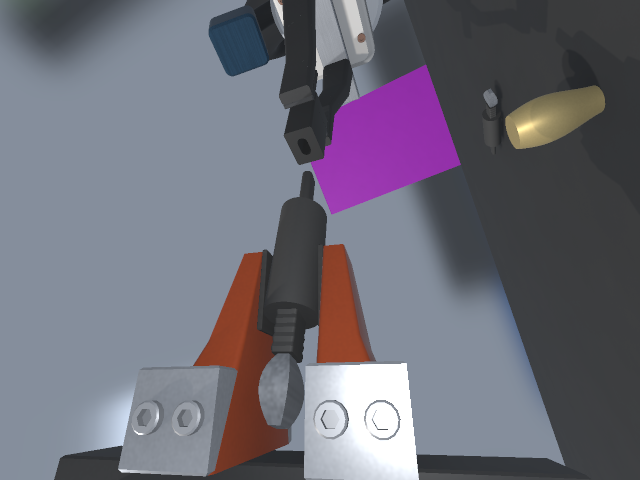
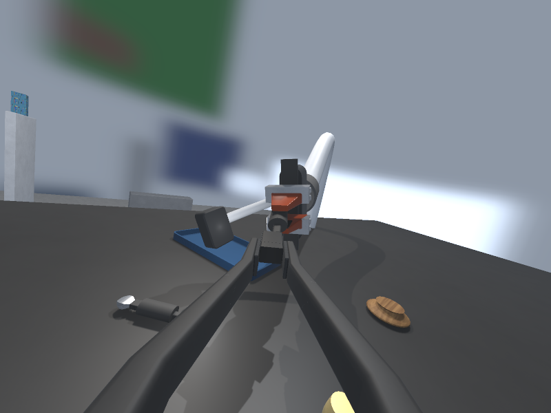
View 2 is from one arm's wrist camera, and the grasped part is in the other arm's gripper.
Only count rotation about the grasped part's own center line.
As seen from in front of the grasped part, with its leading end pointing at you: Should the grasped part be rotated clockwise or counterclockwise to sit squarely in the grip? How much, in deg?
0°
